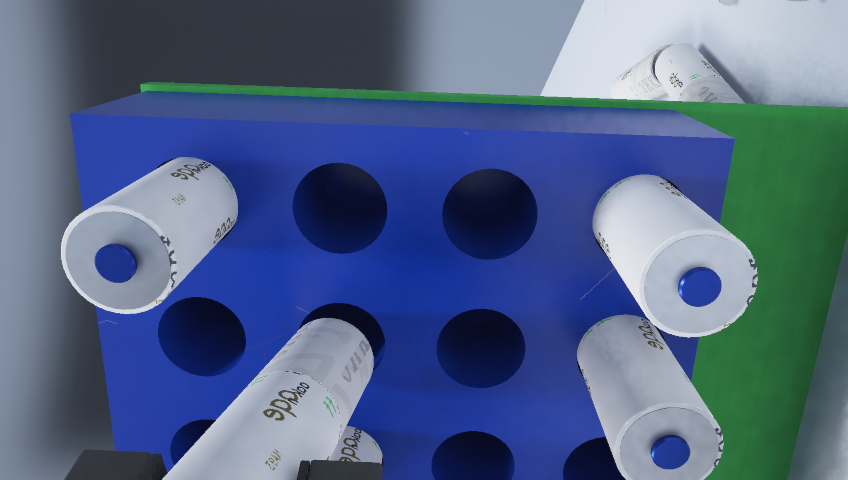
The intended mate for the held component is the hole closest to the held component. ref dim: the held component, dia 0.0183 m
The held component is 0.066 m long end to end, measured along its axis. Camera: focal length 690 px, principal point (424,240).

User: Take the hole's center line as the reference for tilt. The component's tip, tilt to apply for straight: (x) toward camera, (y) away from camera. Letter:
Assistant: x
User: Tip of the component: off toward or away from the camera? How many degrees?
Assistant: Away, 5°
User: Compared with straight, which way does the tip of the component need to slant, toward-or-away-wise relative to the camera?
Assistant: Toward the camera
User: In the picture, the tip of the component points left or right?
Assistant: right
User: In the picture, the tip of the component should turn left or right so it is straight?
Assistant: left
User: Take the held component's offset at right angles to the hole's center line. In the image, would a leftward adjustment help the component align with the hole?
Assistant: No
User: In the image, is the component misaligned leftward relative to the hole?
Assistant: Yes
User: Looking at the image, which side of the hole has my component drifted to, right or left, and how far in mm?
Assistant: Left, 1 mm
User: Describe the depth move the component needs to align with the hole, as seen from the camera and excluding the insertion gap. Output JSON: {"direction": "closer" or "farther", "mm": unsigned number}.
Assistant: {"direction": "closer", "mm": 2}
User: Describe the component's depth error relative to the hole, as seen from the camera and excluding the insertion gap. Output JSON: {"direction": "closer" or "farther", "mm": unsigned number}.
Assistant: {"direction": "farther", "mm": 2}
